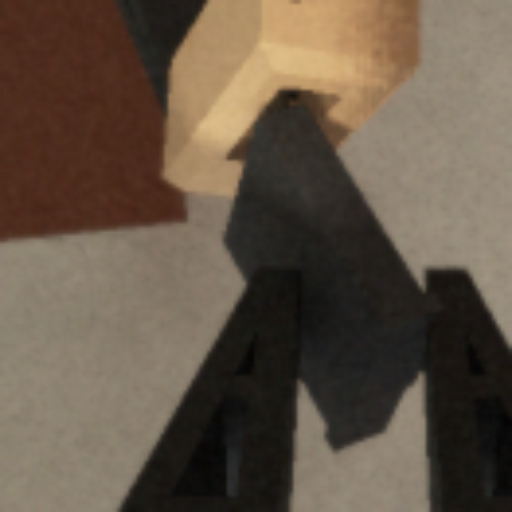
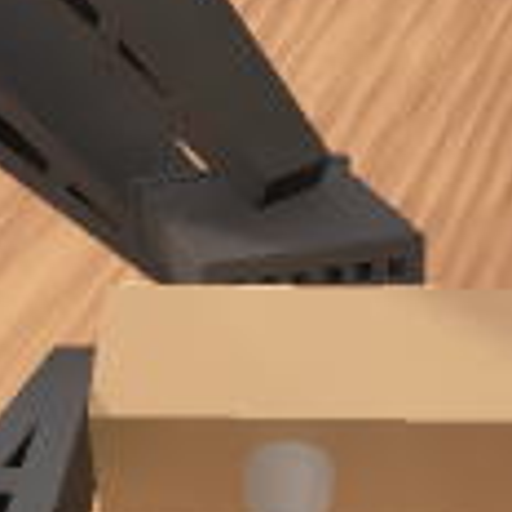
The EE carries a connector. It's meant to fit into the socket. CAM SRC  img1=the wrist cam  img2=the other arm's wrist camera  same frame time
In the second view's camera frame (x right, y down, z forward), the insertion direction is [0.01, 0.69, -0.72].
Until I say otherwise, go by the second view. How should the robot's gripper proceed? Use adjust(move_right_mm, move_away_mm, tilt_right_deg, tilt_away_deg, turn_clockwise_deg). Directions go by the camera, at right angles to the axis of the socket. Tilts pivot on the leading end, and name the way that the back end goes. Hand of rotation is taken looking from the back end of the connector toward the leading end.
adjust(-1.8, 1.2, 18, -27, 2)

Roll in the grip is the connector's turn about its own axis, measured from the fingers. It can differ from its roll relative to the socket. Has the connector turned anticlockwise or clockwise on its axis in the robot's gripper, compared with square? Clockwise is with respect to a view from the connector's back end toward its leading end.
clockwise

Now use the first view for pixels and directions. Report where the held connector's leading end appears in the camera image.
[261, 174]

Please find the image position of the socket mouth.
[280, 129]

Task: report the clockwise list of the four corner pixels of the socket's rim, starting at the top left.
[281, 85], [343, 95], [279, 167], [223, 159]

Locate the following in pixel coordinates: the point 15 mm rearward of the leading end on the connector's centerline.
[332, 293]

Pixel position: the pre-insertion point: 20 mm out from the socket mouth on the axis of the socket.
[270, 324]

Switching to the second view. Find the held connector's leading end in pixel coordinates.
[317, 278]

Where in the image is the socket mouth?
[295, 323]

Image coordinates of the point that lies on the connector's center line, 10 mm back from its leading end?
[284, 242]

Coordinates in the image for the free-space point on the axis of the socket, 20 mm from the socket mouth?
[301, 166]

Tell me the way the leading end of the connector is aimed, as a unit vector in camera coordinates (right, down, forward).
[0.35, 0.29, -0.89]

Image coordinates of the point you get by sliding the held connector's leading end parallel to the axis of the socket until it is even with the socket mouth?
[316, 314]

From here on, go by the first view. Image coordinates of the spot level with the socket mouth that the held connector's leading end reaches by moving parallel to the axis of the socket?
[263, 133]
